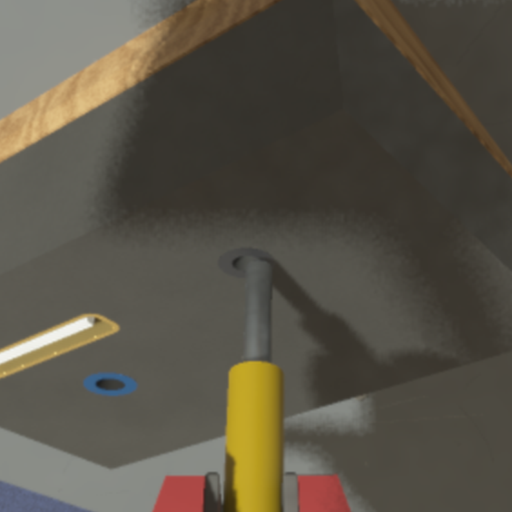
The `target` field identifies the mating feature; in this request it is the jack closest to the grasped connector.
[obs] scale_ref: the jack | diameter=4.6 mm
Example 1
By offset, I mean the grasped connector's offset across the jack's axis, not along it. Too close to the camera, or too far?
Too close.

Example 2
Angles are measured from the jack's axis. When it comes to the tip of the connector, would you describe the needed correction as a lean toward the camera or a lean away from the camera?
Toward

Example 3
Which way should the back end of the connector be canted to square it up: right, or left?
It should be canted right.

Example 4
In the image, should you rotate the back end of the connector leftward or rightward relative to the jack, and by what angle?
Rightward, 2°

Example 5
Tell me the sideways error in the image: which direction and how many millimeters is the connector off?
Right, 2 mm

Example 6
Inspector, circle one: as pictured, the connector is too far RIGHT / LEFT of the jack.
Right
